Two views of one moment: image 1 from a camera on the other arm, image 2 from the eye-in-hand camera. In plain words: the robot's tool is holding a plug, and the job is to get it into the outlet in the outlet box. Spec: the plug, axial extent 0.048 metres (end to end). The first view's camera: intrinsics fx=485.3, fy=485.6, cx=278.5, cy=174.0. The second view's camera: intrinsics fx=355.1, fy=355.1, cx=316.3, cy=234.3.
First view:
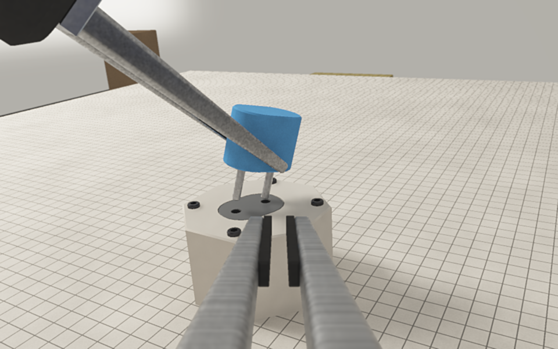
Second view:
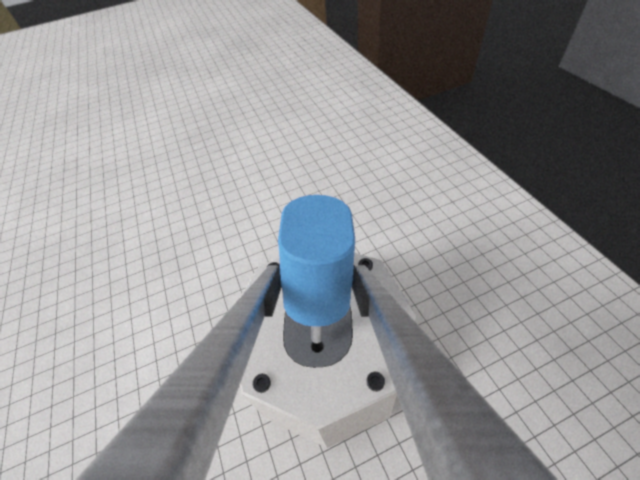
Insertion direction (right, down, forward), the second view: [0.10, 0.62, 0.78]
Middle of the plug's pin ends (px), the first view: (250, 198)
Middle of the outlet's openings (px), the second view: (317, 324)
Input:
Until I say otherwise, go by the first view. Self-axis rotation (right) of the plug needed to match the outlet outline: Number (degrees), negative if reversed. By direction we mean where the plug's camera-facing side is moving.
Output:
-1
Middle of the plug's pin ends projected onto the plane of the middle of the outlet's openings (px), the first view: (251, 206)
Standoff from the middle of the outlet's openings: 4.3 mm
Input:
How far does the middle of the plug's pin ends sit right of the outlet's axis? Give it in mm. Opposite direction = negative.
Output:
0.0
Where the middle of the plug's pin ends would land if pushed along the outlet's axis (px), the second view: (317, 323)
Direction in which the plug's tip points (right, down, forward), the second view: [0.00, 0.80, 0.60]
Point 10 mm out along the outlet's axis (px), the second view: (315, 313)
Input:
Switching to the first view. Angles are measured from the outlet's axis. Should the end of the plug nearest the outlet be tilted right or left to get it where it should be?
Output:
right
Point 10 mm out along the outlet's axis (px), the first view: (249, 188)
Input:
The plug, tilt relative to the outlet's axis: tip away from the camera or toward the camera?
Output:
Toward
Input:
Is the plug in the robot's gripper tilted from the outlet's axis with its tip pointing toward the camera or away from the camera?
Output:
Toward
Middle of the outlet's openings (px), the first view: (251, 206)
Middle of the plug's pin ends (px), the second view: (316, 319)
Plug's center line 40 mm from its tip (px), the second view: (316, 242)
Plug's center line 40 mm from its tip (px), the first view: (265, 126)
